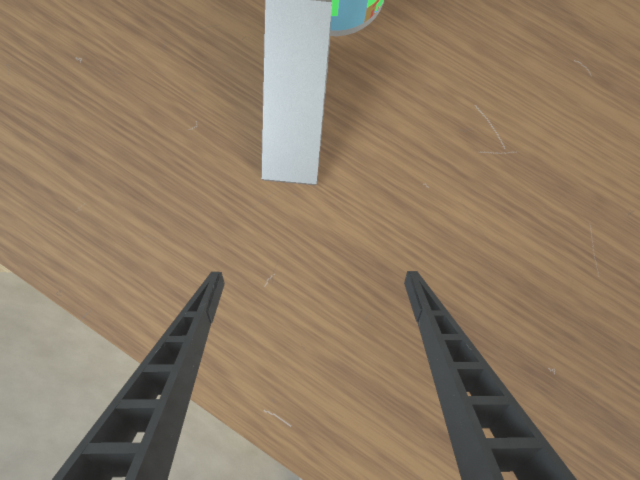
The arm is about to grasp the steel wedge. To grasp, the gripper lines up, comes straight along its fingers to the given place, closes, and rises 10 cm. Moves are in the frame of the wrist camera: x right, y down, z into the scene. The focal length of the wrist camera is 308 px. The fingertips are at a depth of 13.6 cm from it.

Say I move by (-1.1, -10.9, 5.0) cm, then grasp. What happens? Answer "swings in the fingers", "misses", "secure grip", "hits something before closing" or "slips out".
secure grip
